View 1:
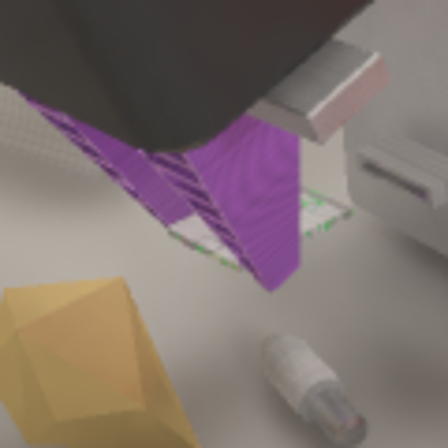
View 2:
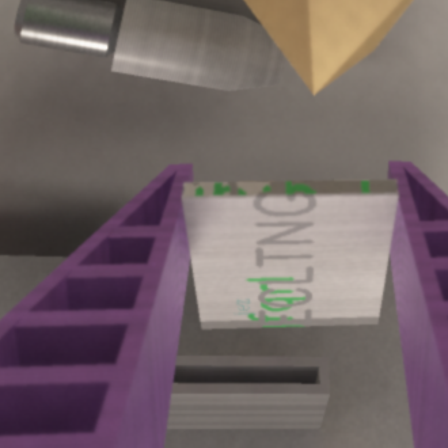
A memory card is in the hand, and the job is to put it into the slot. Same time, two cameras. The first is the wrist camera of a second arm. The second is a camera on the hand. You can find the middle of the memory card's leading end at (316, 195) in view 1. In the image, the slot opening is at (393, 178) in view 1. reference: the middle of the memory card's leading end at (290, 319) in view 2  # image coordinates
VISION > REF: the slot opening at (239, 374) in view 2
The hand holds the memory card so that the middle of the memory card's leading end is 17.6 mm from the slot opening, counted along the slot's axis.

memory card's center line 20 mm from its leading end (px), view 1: (247, 228)
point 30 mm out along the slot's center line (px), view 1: (288, 225)
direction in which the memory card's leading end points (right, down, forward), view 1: [0.62, -0.35, 0.70]
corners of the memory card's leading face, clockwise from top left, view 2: (203, 314), (376, 309), (377, 324), (201, 329)
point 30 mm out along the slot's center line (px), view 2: (251, 269)
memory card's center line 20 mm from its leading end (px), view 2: (290, 243)
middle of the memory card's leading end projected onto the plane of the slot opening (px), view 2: (279, 376)
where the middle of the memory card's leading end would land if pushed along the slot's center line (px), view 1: (376, 169)

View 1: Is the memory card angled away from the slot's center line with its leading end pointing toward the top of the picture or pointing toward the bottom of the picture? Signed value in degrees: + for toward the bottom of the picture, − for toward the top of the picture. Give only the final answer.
-2

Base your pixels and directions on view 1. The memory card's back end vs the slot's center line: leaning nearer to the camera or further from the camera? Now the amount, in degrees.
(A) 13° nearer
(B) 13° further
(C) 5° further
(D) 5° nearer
D

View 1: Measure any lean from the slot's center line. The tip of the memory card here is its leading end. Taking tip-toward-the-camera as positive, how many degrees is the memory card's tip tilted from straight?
-5 degrees

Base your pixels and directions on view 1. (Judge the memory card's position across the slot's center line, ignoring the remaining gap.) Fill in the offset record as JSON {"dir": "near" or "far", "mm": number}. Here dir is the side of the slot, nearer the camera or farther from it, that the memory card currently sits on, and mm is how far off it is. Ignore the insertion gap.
{"dir": "far", "mm": 5}

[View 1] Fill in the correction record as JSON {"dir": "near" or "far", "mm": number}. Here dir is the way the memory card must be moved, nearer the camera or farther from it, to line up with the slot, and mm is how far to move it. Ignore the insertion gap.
{"dir": "near", "mm": 5}

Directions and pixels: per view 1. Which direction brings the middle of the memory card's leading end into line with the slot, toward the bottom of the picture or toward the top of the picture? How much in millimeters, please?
4 mm down

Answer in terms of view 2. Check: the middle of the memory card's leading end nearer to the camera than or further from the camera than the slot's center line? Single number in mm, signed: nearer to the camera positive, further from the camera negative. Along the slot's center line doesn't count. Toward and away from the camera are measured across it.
-1

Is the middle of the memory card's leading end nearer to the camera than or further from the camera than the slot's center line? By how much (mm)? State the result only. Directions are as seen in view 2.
1 mm further
